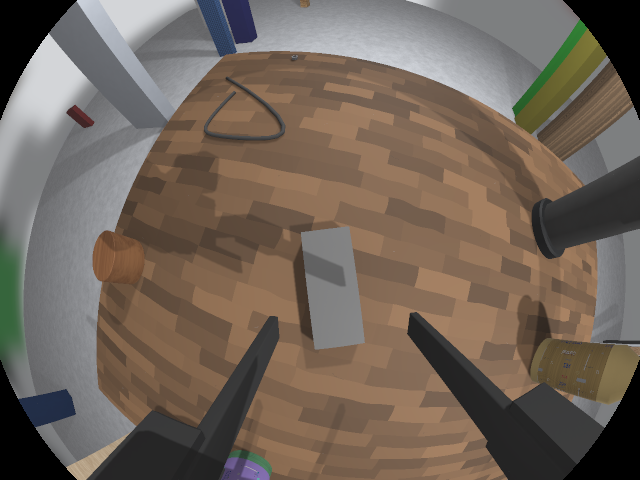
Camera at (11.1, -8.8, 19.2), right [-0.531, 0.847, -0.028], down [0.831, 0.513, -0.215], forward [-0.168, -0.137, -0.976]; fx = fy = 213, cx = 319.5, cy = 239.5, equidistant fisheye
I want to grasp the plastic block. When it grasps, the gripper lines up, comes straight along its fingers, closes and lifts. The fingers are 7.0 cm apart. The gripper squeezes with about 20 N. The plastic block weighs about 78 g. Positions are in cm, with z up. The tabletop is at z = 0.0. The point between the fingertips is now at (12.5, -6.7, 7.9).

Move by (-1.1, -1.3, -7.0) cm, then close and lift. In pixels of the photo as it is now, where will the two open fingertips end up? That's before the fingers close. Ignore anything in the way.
(291, 292) and (372, 291)

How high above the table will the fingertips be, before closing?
0.9 cm

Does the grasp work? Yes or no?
Yes
